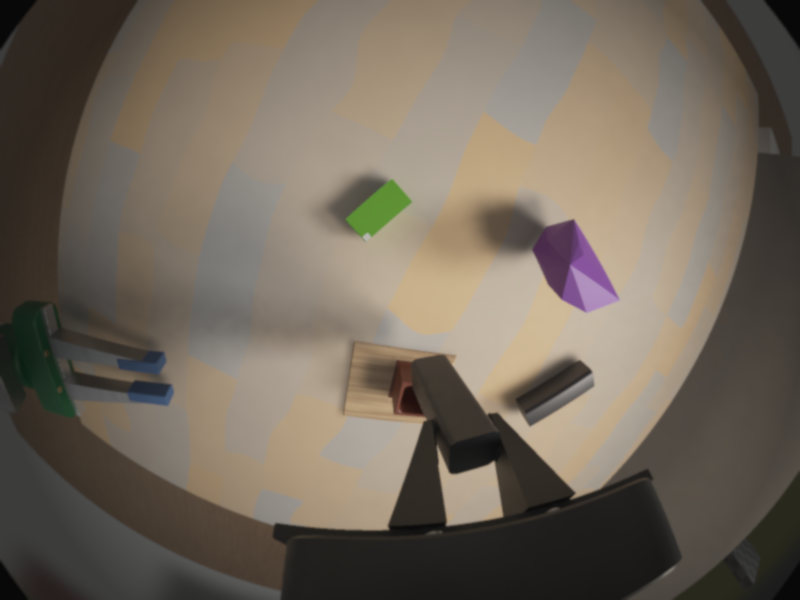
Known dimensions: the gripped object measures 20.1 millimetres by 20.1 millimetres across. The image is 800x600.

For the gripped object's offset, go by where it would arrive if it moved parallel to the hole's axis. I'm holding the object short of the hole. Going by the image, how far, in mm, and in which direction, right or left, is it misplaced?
11 mm, right
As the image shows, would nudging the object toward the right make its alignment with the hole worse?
Yes
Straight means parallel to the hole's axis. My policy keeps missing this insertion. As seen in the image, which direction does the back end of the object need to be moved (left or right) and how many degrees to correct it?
Left, 6 degrees
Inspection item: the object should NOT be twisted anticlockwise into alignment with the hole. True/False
True
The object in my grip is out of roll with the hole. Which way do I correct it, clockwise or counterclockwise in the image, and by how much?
Clockwise, by 16°.
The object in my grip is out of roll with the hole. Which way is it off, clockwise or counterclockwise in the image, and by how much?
Counterclockwise, by 16°.
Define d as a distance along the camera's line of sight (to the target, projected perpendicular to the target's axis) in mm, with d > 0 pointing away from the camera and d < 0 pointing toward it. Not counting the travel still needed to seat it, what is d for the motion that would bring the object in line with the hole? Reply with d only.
24
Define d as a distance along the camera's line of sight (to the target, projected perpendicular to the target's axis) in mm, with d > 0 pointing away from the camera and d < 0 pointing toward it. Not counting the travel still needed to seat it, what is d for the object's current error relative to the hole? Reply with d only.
-24
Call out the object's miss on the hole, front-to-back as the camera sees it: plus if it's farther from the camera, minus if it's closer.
-24 mm
